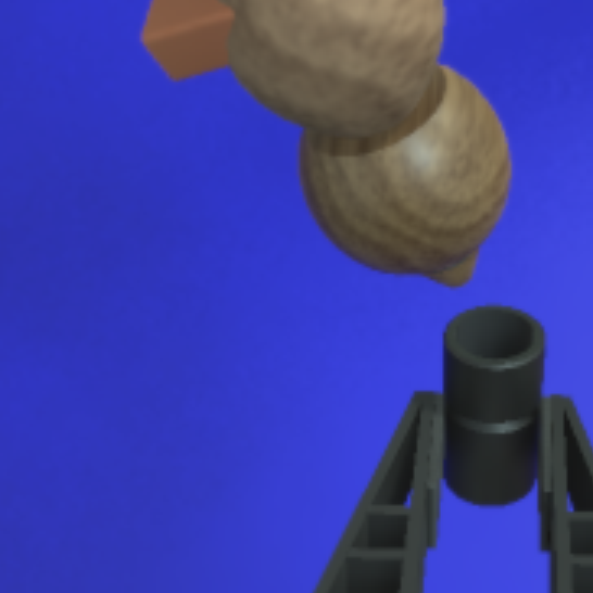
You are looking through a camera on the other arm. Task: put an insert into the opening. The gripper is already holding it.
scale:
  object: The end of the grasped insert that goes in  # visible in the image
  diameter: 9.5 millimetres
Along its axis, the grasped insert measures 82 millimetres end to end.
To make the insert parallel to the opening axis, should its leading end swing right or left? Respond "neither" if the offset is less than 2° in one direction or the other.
Left
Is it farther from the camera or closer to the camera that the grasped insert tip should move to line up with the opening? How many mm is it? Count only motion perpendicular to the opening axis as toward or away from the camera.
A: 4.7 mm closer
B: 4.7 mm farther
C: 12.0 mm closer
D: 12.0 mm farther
B
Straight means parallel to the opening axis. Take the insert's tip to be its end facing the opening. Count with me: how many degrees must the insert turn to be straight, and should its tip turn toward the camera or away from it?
9 degrees, toward the camera.
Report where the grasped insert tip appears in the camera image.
(457, 275)
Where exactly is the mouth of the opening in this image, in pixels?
(494, 333)
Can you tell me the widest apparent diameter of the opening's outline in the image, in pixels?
79 px
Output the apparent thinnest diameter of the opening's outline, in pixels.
49 px
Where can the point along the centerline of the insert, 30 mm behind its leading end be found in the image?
(358, 71)
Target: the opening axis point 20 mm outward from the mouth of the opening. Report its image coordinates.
(499, 199)
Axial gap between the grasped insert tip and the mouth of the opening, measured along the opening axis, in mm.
12.2 mm
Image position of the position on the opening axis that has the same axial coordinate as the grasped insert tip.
(497, 254)
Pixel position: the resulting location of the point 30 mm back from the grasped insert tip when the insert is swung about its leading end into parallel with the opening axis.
(460, 37)
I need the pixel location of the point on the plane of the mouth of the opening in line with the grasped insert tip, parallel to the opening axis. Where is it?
(457, 356)
